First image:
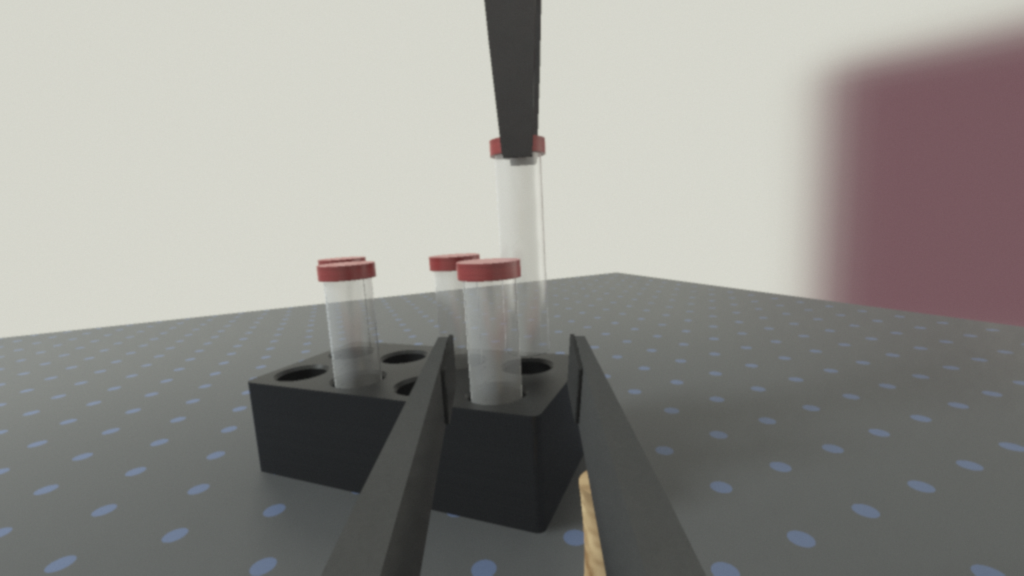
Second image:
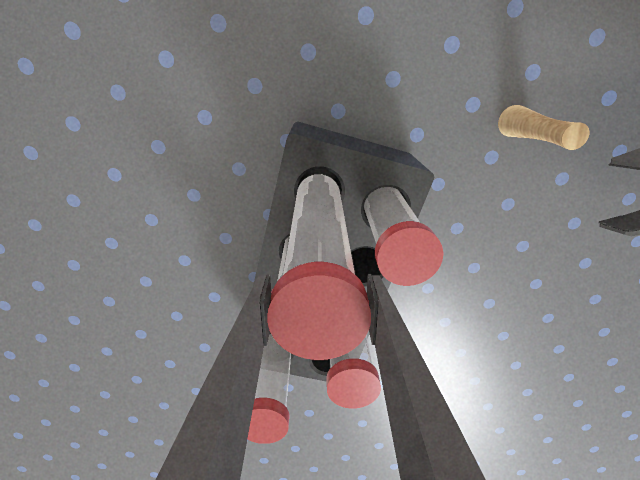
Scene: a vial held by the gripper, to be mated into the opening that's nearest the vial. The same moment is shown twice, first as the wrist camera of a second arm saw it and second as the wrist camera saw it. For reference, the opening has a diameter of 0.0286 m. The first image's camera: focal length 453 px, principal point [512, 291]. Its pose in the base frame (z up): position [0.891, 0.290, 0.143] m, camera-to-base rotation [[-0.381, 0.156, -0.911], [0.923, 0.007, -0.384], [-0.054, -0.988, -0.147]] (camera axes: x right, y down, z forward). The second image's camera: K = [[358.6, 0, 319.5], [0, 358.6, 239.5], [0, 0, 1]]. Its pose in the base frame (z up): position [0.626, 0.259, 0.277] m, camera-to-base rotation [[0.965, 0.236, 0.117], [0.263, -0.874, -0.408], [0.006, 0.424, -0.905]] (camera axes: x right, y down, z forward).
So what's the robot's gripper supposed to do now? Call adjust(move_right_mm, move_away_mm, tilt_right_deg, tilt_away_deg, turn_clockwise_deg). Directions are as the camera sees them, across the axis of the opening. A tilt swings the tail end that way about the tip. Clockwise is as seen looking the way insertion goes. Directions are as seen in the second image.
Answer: adjust(0.7, 0.7, 0, 0, 0)
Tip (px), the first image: [527, 351]
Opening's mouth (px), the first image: [527, 365]
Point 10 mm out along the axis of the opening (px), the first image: [526, 349]
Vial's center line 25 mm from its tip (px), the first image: [525, 310]
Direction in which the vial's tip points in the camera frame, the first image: [0.05, 0.99, 0.15]
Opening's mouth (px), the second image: [319, 191]
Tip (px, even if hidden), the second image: [318, 195]
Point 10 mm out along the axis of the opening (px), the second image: [319, 196]
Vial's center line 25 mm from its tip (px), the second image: [318, 209]
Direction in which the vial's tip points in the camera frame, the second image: [-0.01, -0.42, 0.91]
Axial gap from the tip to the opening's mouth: 9 mm
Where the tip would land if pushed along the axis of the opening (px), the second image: [318, 190]
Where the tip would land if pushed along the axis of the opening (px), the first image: [528, 365]
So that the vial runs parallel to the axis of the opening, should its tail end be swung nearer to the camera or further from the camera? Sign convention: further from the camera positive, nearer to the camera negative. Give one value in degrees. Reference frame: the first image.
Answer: 0
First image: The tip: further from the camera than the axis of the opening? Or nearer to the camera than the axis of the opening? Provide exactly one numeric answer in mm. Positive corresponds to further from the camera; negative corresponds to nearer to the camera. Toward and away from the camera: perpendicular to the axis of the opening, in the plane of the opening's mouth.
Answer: 1
